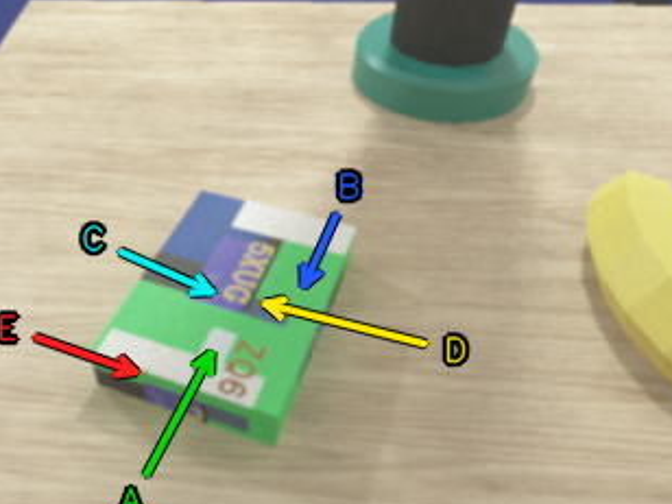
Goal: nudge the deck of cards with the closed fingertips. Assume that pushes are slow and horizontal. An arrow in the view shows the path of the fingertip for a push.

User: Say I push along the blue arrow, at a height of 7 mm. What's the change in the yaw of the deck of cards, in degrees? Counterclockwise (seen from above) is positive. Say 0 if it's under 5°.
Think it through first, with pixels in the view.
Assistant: The push goes from [336, 215] to [304, 285].
In the view, it goes mostly down.
The center of mass is at [233, 301].
The push's line passes right of the center of mass.
Pushing down, right of the center of mass, turns it clockwise.
Answer: -20
